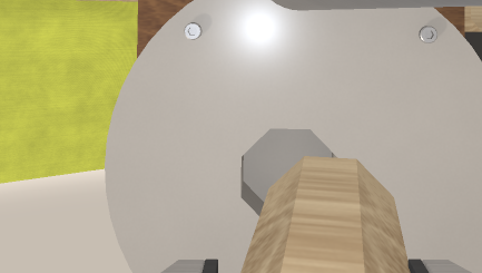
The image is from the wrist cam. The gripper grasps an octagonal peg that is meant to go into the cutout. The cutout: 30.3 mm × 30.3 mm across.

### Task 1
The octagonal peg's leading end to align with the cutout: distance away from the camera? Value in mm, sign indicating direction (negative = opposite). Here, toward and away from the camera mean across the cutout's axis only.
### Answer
6
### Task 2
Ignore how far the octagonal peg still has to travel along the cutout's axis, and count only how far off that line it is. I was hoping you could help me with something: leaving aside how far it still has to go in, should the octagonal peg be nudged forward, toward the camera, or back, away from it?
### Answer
back
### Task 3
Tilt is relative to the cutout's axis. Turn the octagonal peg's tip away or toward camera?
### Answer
away
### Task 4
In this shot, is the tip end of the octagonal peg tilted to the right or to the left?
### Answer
It's tilted to the right.
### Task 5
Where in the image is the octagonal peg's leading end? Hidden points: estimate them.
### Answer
[329, 217]
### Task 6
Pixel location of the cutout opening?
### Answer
[289, 177]
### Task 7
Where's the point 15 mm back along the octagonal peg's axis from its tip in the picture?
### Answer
[327, 260]
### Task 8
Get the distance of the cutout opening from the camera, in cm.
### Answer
15.8 cm
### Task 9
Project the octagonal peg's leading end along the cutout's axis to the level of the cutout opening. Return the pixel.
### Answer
[310, 152]
